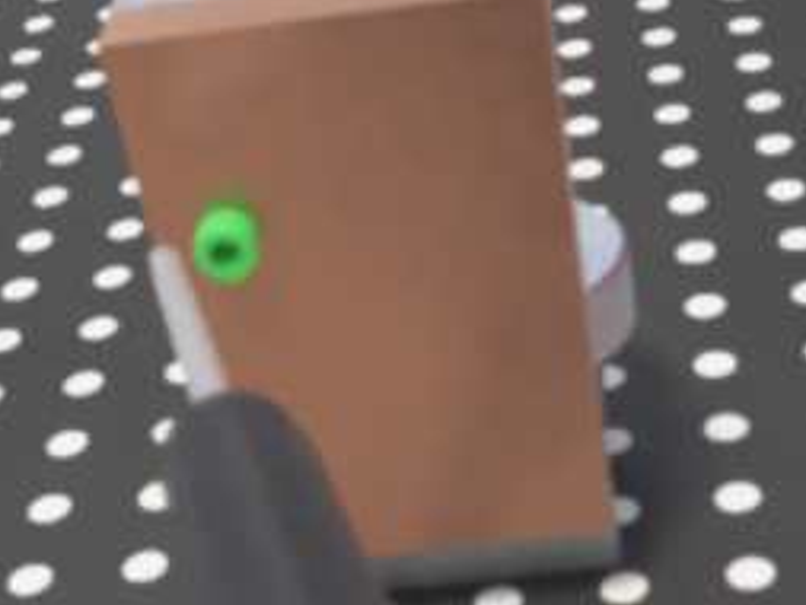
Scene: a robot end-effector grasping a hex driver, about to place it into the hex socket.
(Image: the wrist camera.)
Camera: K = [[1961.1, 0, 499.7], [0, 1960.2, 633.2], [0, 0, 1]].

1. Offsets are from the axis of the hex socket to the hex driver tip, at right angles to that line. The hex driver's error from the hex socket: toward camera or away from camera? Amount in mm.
Toward camera, 4.7 mm.

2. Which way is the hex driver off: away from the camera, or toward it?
toward

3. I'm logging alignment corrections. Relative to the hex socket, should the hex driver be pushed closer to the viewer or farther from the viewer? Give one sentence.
It should be pushed farther from the viewer.

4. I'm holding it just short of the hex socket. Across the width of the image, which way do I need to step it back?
To the right.

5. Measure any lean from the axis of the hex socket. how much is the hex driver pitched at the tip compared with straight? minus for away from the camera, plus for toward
-20°

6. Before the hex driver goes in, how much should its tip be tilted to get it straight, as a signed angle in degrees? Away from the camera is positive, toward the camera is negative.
-20°

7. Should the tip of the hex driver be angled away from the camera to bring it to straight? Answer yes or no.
no

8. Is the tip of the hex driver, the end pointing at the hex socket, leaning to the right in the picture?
No

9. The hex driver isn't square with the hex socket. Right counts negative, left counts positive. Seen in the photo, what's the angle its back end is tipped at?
-8°
